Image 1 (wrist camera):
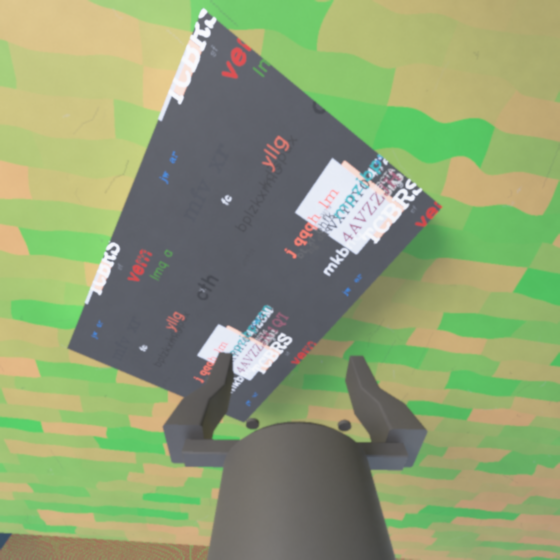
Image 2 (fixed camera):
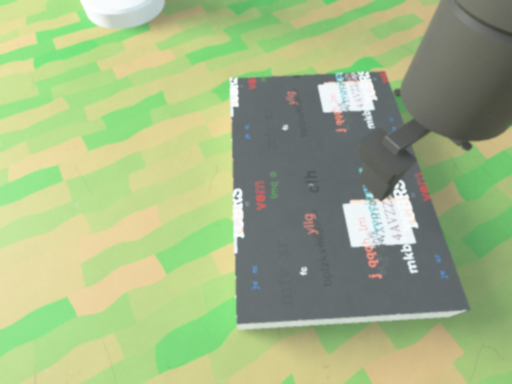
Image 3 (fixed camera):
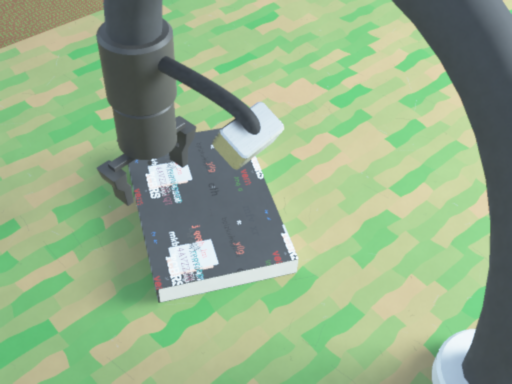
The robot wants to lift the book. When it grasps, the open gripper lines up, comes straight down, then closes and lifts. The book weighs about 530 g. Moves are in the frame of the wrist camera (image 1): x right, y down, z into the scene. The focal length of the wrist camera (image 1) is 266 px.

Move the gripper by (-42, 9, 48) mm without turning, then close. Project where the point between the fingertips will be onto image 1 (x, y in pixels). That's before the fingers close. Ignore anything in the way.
(233, 358)

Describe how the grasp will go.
A finger hits the book on the way in.

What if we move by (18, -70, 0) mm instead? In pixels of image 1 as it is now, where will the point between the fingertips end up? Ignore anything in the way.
(321, 246)

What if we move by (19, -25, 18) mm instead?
(319, 319)

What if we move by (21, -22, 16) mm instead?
(322, 324)

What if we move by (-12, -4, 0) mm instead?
(269, 361)

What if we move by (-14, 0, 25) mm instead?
(268, 355)

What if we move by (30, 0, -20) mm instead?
(351, 380)

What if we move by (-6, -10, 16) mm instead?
(280, 343)

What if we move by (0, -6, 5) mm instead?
(290, 354)
